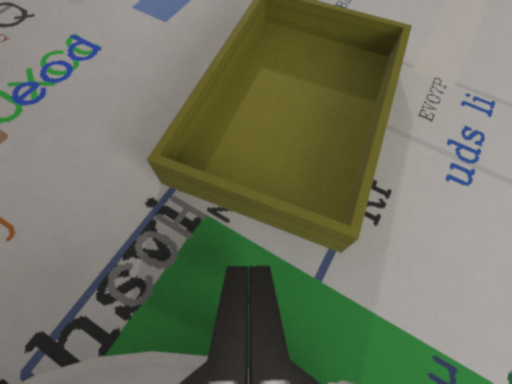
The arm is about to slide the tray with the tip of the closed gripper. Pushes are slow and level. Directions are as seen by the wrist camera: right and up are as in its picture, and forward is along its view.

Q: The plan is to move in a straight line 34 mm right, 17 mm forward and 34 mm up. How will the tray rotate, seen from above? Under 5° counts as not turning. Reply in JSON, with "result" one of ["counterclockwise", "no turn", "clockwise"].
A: {"result": "counterclockwise"}

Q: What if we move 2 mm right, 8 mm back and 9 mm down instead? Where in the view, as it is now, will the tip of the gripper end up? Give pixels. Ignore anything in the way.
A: [253, 314]

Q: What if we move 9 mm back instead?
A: [247, 291]
